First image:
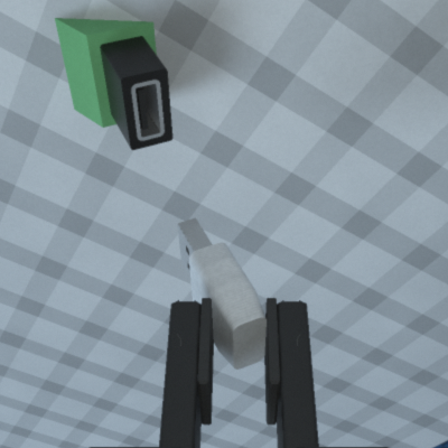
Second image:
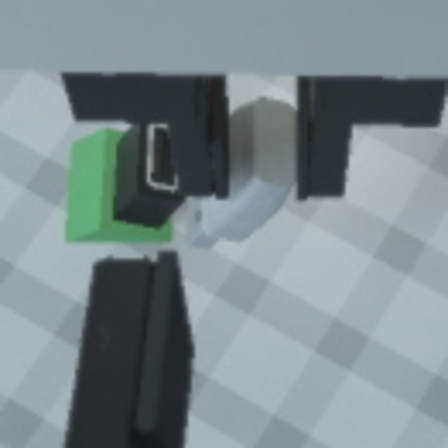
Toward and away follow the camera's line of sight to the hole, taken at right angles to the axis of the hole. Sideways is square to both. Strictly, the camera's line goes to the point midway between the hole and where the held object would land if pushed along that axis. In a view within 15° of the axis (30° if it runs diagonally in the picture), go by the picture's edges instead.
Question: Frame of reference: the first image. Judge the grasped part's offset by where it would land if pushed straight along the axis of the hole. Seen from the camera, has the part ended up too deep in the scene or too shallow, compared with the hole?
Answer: Too deep
